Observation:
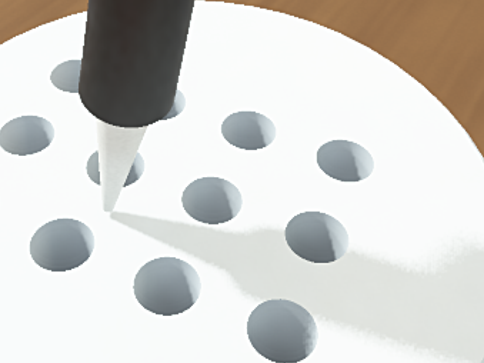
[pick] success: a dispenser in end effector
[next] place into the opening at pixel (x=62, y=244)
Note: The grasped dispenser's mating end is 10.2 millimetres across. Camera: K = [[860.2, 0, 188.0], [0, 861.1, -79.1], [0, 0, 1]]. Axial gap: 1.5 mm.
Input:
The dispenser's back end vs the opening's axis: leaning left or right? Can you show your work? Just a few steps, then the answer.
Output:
Tip at [108, 207]
30 mm back along its center line: [127, 85]
If it were straight, that would be at [104, 74]
The difference has a component of 22.4 px right
At about 6.39 px/mm, that's 22.4 / 6.39 = 3.5 mm
Its back end leans asin(3.5 / 30) = 7° that way, so its tip points left
So: Right
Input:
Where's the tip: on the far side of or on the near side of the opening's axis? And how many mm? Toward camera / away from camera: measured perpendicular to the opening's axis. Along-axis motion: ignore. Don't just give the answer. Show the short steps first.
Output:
Tip at [108, 207], opening at [62, 244]
Gap along the axis ≈ 1.5 mm
Pushed straight in, it lands at [108, 213]
Its miss has a component of 26.1 px to the far side
Scale that way ≈ 4.65 px/mm
Offset = 26.1 / 4.65 = 5.6 mm
So: Far side, 5.6 mm
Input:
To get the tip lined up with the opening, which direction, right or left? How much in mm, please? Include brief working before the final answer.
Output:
Tip at [108, 207], opening at [62, 244]
Gap along the axis ≈ 1.5 mm
Pushed straight in, it lands at [108, 213]
Its miss has a component of 47.5 px right
Scale that way ≈ 5.85 px/mm
Offset = 47.5 / 5.85 = 8.1 mm
So: Left, 8.1 mm
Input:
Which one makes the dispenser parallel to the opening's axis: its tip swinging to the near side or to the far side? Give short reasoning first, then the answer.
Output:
Tip at [108, 207]
30 mm back along its center line: [127, 85]
If it were straight, that would be at [104, 74]
The difference has a component of 11.5 px to the near side
At about 4.2 px/mm, that's 11.5 / 4.2 = 2.7 mm
Its back end leans asin(2.7 / 30) = 5° that way, so its tip points to the far side
So: Near side
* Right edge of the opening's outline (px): [94, 240]
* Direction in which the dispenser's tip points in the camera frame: [-0.15, 0.82, 0.56]
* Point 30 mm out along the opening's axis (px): [52, 109]
